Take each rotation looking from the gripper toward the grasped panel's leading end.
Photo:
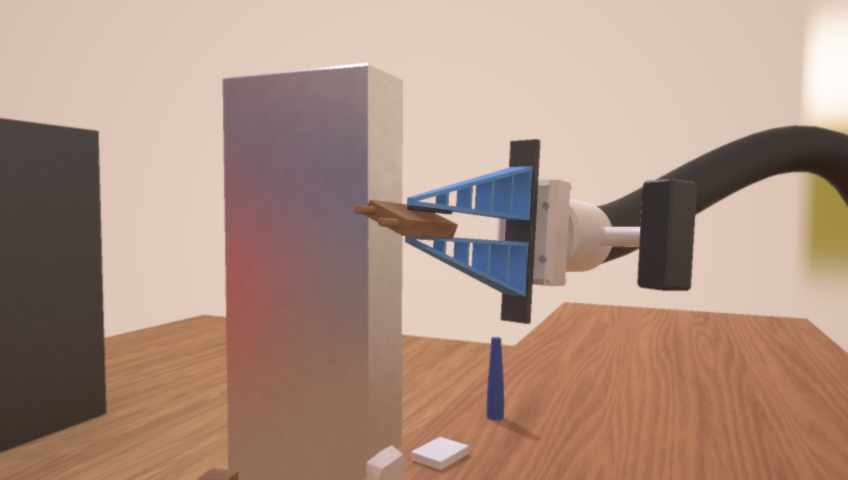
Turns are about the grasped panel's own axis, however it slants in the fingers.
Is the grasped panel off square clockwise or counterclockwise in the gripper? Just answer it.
counterclockwise

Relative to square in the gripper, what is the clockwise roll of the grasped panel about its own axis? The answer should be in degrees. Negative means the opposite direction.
-20
